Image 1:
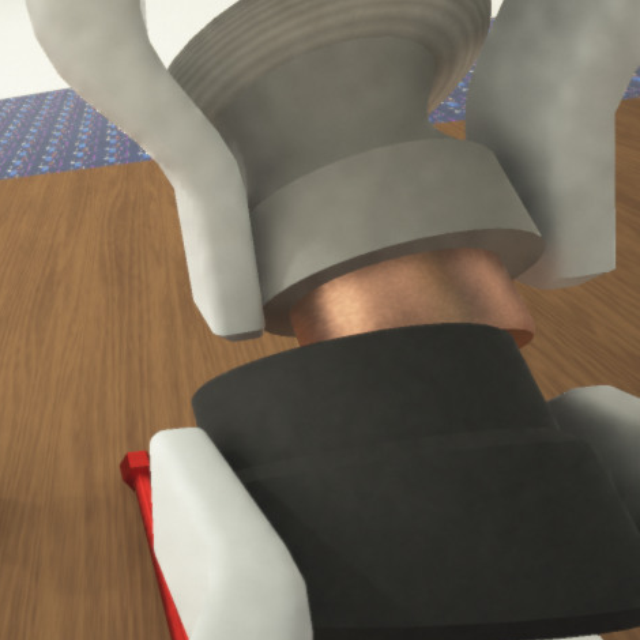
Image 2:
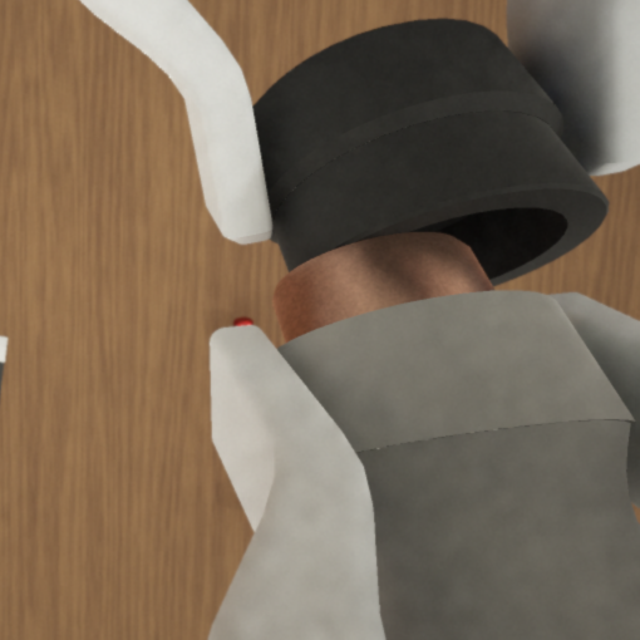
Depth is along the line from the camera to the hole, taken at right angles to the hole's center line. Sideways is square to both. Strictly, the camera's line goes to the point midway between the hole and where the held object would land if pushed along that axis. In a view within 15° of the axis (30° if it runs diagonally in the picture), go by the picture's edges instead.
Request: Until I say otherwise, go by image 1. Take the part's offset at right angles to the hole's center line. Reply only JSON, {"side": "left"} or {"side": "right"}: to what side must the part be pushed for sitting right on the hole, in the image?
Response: {"side": "left"}
